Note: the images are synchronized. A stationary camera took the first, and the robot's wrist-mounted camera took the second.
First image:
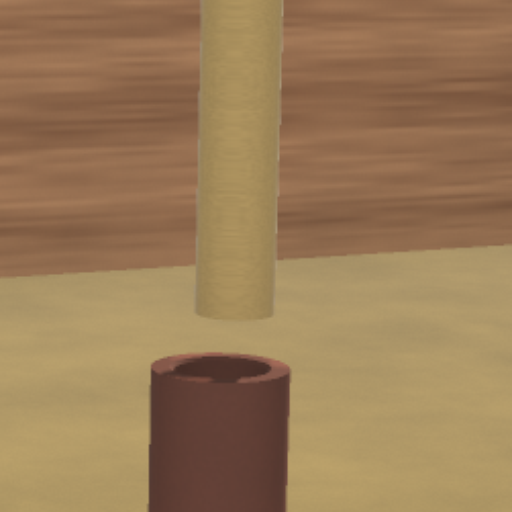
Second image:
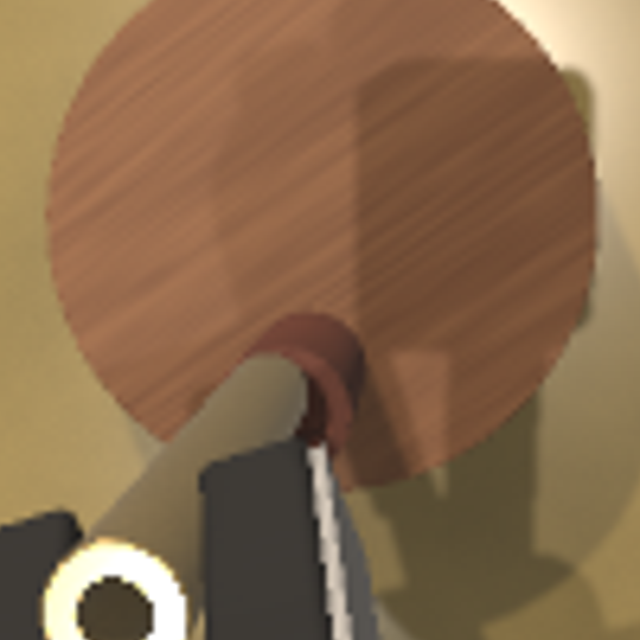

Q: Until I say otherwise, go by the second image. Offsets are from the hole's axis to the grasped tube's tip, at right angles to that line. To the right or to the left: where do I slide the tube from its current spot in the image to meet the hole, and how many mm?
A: To the right, 1.5 mm
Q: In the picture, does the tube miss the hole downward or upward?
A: It misses upward in the picture.
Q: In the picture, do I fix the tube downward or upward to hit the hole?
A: Fix it downward in the picture.
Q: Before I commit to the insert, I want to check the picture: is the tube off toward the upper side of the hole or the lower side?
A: It's off toward the upper side in the picture.
